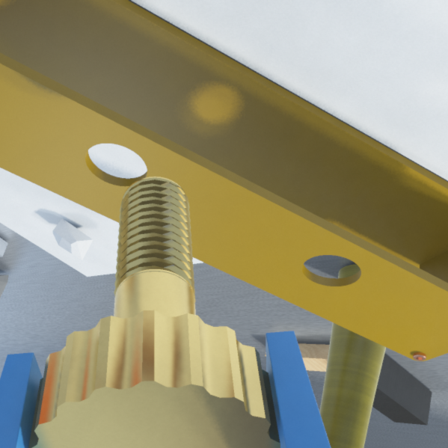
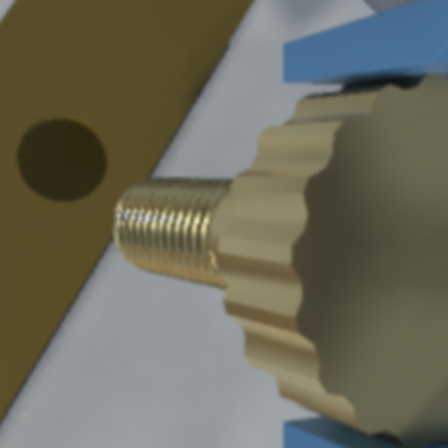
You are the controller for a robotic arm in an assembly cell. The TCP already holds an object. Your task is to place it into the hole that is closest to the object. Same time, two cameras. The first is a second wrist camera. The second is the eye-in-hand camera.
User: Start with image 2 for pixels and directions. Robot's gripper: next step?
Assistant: Tilt the object's tail end 17 deg left and 14 deg up in the image, pivoting on its tip. Move the object 18 mm left and 21 mm up in the image. Then push it straight in.
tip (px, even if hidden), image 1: (154,203)
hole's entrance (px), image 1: (116,165)
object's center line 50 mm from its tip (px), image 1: (154,327)
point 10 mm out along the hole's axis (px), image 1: (108,188)
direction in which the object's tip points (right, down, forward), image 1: [0.00, -0.65, 0.76]
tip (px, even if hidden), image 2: (154,224)
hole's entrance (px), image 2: (63,157)
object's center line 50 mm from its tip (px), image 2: (290,241)
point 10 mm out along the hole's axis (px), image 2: (65,145)
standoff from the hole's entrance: 26 mm
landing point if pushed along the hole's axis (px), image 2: (136,247)
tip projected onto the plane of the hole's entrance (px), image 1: (174,136)
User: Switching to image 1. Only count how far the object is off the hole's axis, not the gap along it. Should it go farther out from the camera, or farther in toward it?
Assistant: Farther out from the camera, 23 mm.
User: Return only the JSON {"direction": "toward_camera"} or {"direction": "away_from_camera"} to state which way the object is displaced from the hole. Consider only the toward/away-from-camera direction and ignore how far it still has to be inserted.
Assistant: {"direction": "toward_camera"}
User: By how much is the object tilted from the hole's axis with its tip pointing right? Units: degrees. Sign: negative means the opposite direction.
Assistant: -8
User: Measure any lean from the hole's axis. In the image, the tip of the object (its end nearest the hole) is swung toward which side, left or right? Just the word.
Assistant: left
